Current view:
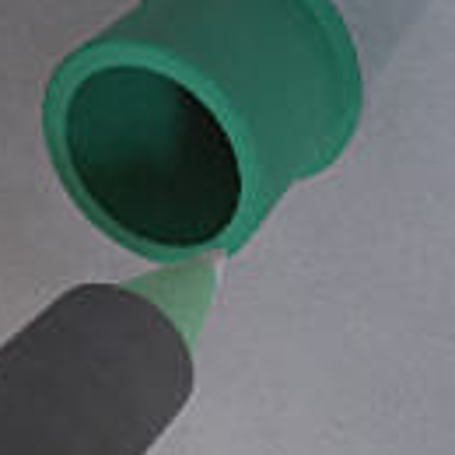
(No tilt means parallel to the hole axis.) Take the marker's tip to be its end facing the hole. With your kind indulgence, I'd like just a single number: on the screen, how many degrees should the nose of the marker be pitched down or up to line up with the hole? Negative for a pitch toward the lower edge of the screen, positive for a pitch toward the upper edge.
+2°
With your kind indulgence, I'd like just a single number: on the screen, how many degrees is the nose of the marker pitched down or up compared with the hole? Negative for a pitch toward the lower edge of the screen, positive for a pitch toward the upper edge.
-2°
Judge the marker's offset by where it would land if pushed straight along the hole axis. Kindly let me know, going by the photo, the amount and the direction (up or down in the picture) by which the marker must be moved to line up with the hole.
Up, 7 mm
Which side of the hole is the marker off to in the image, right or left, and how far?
Right, 5 mm
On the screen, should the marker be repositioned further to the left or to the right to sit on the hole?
It should be repositioned further to the left.
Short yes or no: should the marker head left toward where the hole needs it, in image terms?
Yes
